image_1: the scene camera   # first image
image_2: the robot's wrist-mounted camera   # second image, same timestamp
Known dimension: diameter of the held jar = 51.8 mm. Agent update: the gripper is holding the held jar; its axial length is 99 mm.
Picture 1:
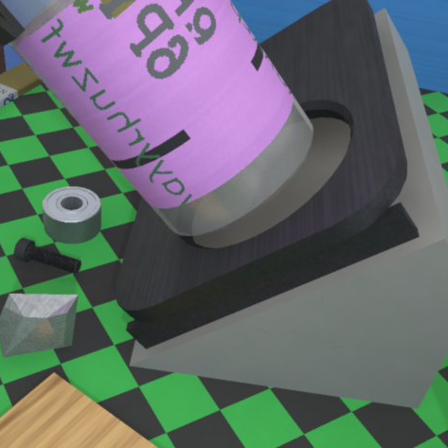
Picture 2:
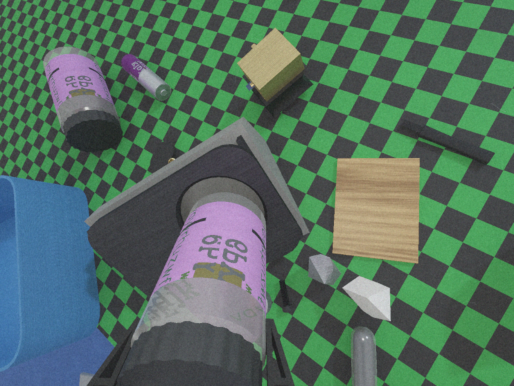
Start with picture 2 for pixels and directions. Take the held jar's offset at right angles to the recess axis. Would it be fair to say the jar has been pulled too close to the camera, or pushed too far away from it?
pushed

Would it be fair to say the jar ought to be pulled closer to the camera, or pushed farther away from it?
pulled

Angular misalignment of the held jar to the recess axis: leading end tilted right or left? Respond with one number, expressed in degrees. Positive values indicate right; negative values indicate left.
1

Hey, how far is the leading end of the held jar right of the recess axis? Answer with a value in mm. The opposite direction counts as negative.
5

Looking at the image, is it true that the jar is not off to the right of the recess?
No

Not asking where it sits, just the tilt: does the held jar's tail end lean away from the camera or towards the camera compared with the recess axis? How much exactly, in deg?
Away, 2 degrees

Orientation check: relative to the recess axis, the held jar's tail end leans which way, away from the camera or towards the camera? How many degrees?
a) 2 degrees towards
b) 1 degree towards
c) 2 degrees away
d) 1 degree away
c
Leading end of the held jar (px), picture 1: [240, 177]
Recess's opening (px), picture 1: [259, 170]
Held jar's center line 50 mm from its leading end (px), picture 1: [135, 40]
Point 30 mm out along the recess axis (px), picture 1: [200, 93]
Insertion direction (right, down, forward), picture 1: [0.59, 0.65, 0.48]
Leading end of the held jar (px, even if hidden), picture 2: [227, 224]
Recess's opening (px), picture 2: [221, 217]
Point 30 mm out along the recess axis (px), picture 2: [215, 247]
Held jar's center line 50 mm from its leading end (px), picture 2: [214, 283]
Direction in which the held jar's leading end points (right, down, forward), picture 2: [0.03, -0.49, 0.87]
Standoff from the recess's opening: 1 mm
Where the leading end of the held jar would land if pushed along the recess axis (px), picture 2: [227, 223]
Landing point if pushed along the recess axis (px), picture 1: [242, 180]
